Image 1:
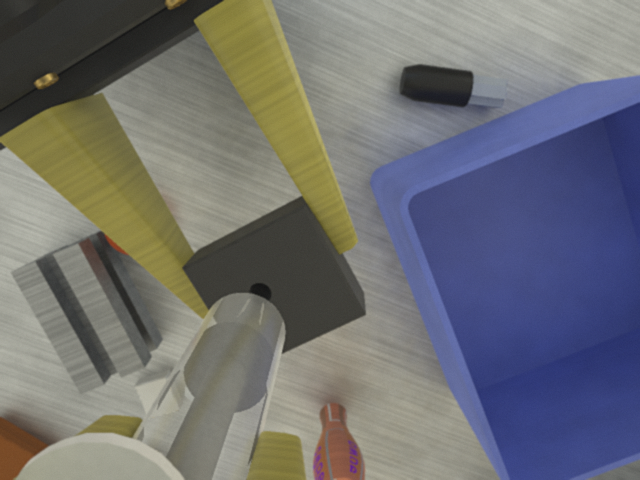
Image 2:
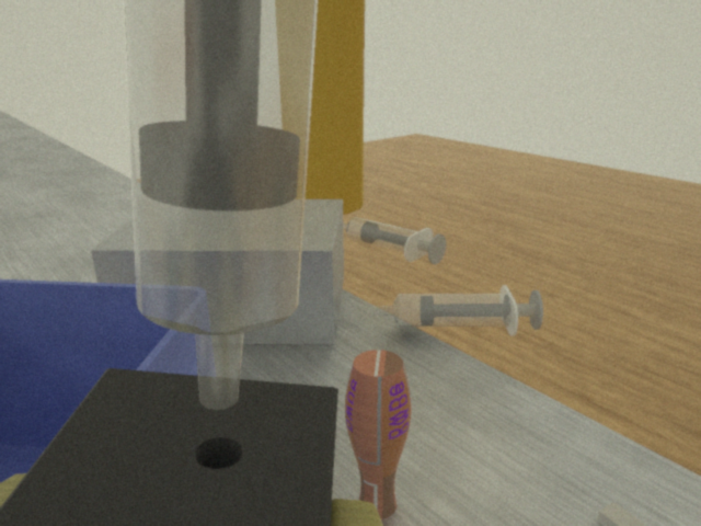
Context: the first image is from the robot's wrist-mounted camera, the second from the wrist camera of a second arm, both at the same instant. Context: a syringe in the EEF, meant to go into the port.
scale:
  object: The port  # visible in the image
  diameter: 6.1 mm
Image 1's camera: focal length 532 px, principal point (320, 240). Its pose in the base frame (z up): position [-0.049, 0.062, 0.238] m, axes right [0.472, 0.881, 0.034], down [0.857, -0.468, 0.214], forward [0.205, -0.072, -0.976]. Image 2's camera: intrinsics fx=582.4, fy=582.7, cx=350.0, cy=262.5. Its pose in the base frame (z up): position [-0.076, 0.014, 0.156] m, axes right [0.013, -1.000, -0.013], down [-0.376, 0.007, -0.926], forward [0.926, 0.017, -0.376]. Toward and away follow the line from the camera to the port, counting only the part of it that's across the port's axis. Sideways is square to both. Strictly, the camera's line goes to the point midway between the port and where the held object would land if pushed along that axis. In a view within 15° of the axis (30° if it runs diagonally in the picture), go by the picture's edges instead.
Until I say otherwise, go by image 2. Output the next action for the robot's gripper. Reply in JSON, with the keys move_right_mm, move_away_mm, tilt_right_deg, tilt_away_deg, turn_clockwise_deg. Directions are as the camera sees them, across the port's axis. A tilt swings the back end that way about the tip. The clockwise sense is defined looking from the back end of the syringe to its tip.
{"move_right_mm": 0.1, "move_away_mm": 0.1, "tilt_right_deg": 0, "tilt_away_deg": 0, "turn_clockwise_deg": 0}
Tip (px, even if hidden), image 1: (254, 305)
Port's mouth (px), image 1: (259, 293)
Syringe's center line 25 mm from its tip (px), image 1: (234, 355)
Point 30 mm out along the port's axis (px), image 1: (237, 349)
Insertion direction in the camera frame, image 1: [0.05, -0.28, 0.96]
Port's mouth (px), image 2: (219, 452)
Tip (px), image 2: (218, 398)
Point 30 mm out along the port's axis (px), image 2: (222, 230)
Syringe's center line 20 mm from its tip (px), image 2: (220, 245)
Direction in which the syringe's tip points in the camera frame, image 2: [-0.09, 0.93, 0.36]
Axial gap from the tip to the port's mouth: 8.2 mm
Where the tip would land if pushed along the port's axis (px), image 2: (218, 453)
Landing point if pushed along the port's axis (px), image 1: (260, 293)
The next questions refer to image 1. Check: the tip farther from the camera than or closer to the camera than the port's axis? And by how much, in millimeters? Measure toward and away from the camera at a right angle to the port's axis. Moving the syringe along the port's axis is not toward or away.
0.1 mm closer
